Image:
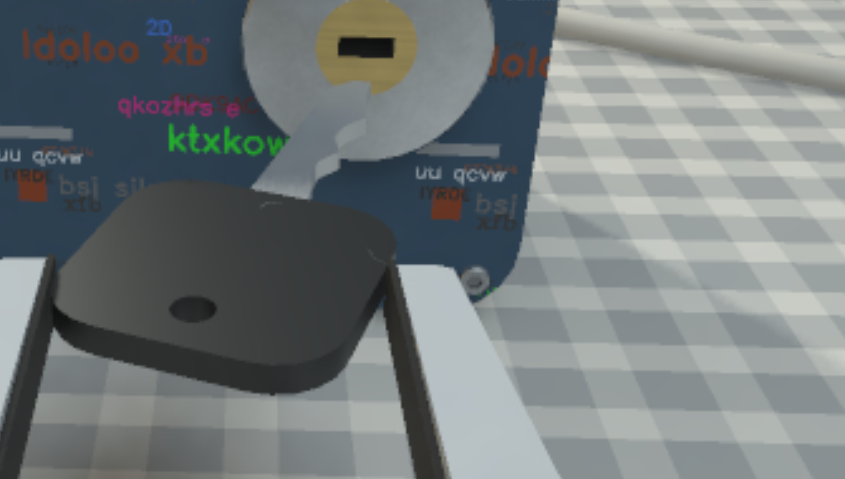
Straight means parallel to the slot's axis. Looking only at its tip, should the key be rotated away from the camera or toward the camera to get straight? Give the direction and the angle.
Away from the camera, 1.6°
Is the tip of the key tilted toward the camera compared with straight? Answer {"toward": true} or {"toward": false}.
{"toward": true}
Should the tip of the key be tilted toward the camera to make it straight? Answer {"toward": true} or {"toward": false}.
{"toward": false}
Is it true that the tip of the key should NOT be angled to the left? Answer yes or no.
no
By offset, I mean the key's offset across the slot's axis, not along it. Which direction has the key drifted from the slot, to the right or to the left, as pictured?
It has drifted to the left.
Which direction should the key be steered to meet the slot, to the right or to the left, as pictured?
It should be steered to the right.
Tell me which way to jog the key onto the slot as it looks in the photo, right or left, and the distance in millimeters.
Right, 0.6 millimeters
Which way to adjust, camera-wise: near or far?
Near.
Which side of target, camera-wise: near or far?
Far.
